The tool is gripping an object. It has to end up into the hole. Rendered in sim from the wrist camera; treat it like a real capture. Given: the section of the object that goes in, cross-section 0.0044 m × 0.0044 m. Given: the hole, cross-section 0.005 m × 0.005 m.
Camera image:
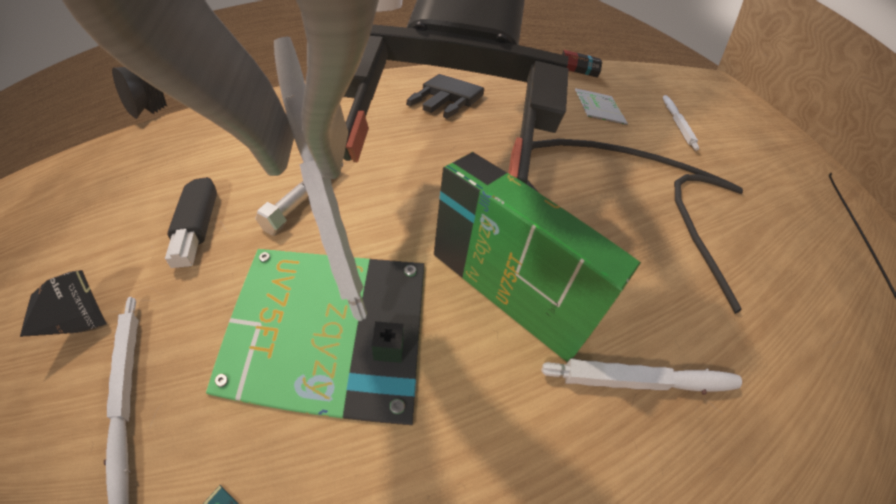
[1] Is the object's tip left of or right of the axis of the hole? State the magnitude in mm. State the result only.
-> left, 8.2 mm
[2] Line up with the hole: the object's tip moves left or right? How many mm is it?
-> right, 8.2 mm
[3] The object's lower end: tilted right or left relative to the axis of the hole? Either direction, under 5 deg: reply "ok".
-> right
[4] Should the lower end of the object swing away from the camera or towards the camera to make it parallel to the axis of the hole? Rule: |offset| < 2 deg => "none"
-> away
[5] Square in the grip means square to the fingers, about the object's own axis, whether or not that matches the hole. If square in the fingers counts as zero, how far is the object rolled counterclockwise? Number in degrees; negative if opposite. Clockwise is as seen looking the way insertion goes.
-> -3
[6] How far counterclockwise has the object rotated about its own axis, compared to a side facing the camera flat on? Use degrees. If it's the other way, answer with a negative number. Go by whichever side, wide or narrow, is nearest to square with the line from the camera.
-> -22
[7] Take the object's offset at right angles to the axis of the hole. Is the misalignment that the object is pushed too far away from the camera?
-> Yes
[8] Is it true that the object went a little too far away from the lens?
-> Yes
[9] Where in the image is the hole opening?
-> (387, 334)
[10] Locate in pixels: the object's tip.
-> (361, 318)
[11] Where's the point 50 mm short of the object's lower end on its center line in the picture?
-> (315, 172)
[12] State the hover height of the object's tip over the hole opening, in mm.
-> 2.0 mm
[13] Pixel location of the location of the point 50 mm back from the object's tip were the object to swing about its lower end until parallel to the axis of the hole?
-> (347, 206)
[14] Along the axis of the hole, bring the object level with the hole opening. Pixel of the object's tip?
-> (361, 321)
